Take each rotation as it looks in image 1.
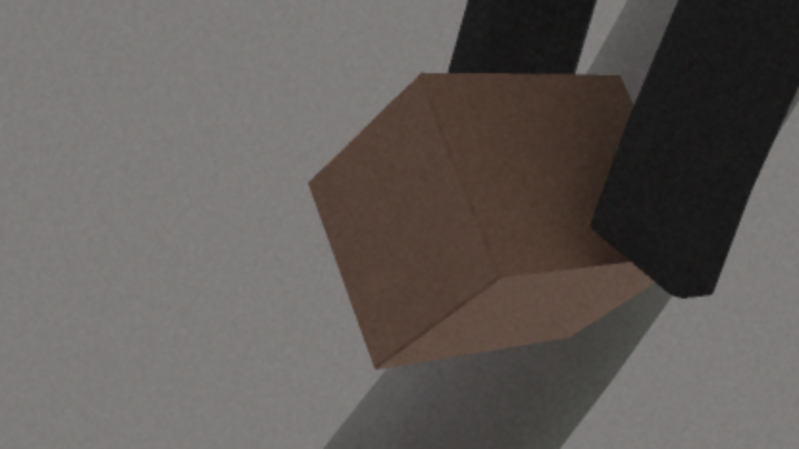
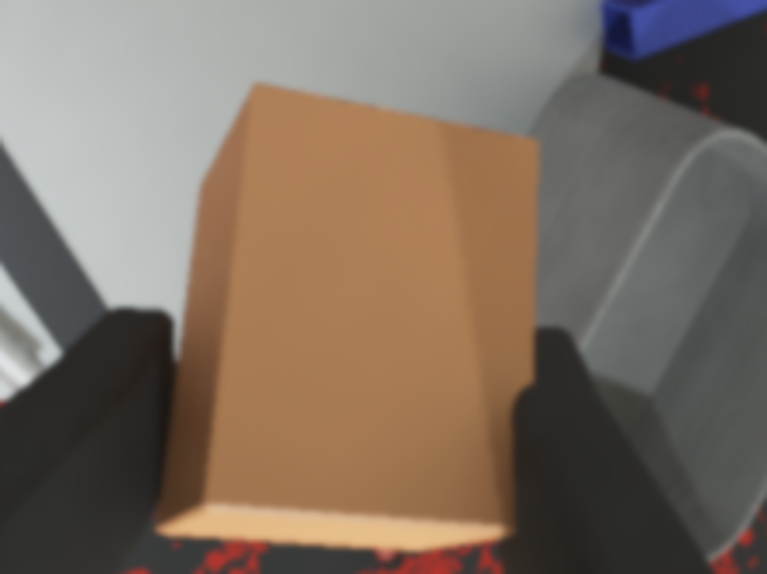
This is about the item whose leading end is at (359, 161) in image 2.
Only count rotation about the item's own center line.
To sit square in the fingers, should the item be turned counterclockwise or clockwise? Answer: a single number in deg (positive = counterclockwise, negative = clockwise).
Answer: -20
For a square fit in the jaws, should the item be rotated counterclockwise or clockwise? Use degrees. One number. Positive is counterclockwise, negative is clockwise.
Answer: -20
